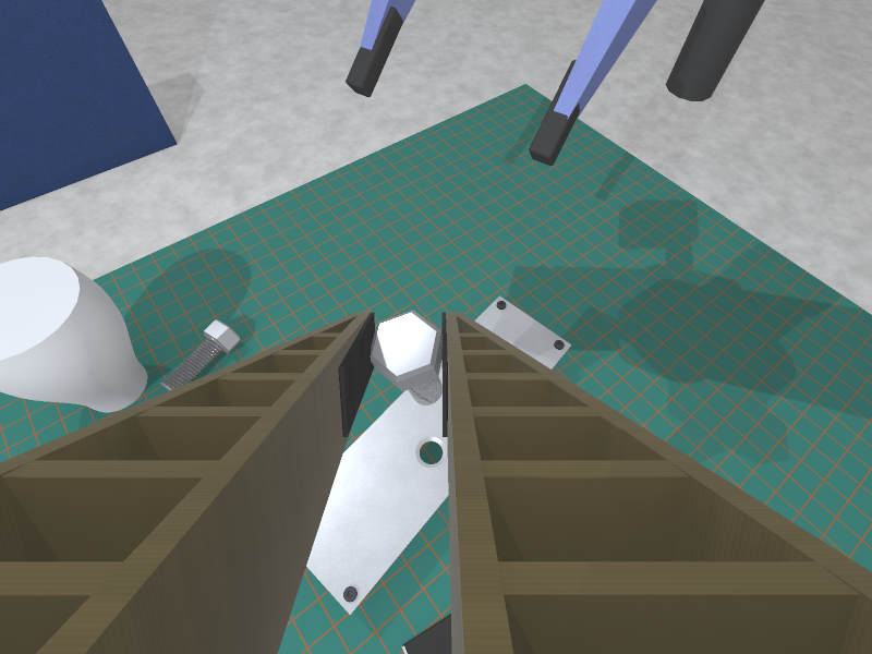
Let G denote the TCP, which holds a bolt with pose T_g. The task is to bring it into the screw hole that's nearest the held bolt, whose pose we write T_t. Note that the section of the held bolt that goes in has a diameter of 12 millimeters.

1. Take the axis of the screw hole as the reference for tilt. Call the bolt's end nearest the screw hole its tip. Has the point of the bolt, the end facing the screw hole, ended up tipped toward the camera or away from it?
Away from it
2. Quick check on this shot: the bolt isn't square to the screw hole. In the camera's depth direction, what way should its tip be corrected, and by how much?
Toward the camera, 9°
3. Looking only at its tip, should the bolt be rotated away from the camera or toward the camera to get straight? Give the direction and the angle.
Toward the camera, 9°
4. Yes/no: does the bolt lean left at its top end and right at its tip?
yes
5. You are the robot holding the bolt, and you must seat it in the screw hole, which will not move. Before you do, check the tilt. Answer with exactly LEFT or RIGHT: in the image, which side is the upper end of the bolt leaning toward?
LEFT
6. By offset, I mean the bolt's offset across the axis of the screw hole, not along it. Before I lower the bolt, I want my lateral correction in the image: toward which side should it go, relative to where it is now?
The right.
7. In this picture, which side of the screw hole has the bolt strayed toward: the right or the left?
It has strayed toward the left.
